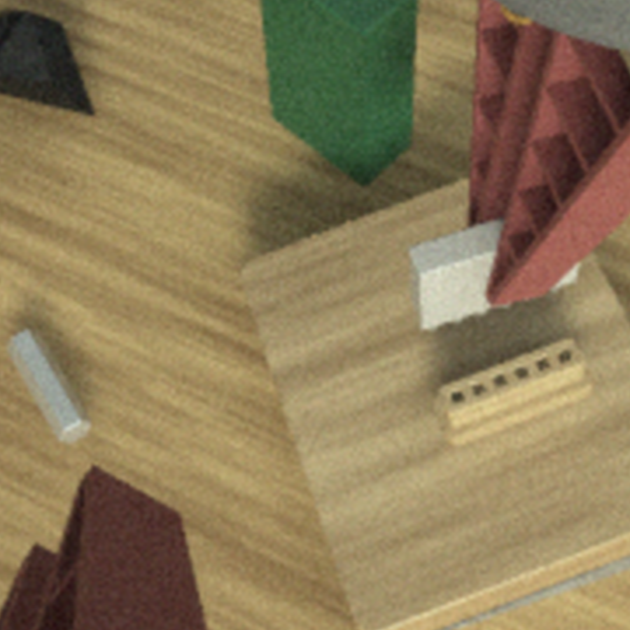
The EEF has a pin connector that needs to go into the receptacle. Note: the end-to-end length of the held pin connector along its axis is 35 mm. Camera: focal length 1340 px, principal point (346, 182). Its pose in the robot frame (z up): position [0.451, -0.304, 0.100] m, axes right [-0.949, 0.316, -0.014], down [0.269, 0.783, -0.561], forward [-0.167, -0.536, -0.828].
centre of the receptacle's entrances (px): (510, 375)
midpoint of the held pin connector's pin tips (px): (492, 307)
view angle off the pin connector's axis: 21 degrees
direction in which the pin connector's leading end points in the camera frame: [0.07, 0.45, 0.89]
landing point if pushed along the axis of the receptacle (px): (502, 373)
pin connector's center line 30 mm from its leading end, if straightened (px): (481, 236)
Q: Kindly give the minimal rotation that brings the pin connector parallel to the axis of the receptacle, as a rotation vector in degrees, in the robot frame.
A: [6, 3, -1]
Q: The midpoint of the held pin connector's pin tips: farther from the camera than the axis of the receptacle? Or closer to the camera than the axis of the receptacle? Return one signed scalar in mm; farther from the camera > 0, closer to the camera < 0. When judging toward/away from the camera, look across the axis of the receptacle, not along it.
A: 1
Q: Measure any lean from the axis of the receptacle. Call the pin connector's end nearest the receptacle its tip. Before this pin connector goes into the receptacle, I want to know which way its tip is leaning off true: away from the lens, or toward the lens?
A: Away from the lens
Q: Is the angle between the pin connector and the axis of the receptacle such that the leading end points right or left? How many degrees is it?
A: left, 5 degrees
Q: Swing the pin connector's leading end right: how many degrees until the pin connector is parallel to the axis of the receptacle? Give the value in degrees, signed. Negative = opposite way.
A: 5
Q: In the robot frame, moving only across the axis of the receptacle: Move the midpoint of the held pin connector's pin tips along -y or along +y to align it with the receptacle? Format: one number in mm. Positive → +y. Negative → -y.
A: 1
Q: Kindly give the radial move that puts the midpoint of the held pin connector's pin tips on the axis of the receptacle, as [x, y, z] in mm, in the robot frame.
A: [-1.4, 1.1, 0.2]
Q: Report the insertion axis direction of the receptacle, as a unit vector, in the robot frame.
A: [-0.15, 0.00, -0.99]
